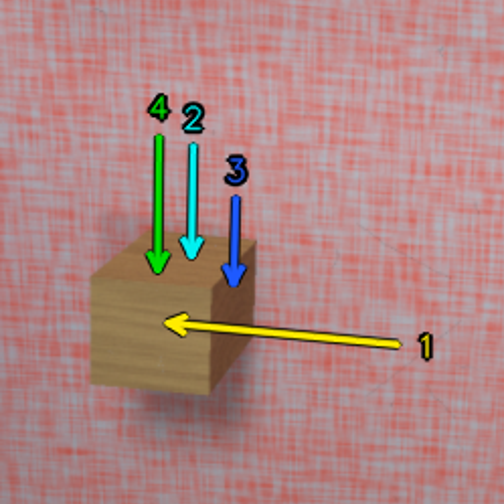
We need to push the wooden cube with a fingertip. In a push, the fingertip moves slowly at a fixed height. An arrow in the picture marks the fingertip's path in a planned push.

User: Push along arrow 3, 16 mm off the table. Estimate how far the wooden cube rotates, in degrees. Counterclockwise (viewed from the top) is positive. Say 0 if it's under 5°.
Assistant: -16
